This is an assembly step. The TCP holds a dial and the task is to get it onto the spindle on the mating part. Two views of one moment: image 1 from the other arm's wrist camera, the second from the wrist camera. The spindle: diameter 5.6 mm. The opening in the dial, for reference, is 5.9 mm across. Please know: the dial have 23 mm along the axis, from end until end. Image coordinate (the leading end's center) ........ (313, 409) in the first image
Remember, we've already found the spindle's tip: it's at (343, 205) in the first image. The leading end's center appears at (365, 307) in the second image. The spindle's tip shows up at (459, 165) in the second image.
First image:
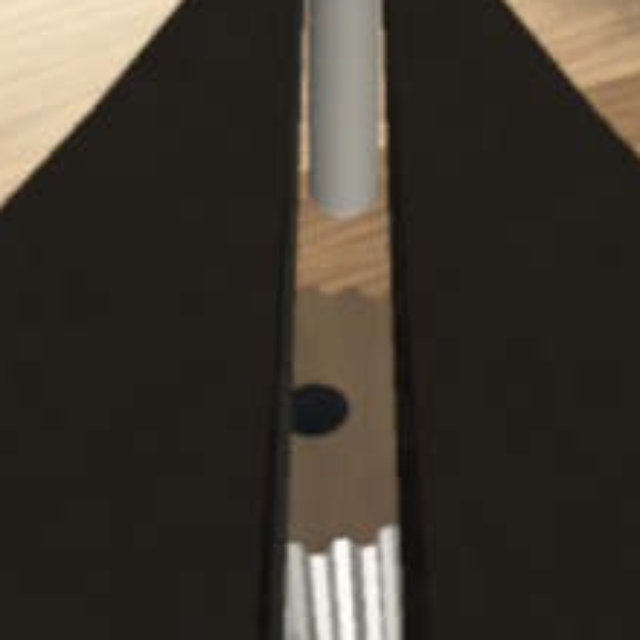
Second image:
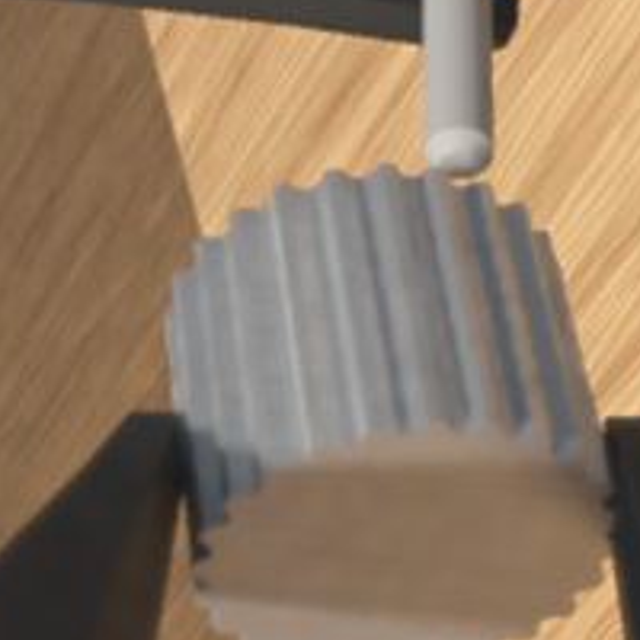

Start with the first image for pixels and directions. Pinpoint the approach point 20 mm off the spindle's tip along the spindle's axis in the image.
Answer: (343, 407)

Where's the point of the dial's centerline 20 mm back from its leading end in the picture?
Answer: (326, 577)

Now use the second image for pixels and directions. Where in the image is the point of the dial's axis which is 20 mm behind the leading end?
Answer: (402, 523)

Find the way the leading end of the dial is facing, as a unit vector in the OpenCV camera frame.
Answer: [-0.13, -0.78, 0.61]

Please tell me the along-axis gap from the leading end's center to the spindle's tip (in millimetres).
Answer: 15.0 mm

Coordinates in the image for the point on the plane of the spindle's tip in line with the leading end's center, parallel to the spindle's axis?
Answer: (368, 164)

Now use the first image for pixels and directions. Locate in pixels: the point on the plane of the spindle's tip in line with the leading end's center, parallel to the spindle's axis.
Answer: (312, 252)

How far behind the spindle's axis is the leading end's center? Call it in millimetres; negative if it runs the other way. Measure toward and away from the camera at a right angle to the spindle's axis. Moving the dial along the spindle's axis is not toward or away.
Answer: -6.7

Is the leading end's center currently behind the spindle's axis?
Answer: No

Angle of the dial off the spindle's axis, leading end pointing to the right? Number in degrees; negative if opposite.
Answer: -3

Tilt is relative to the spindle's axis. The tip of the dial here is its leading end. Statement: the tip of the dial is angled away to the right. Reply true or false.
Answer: false

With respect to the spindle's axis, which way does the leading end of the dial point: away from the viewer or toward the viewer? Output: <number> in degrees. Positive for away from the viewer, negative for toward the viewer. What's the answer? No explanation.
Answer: -8

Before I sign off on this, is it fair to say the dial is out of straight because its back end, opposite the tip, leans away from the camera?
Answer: Yes

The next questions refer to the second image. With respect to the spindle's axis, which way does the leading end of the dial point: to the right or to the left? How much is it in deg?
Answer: Left, 8 degrees

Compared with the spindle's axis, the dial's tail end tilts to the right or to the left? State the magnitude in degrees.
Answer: Right, 8 degrees
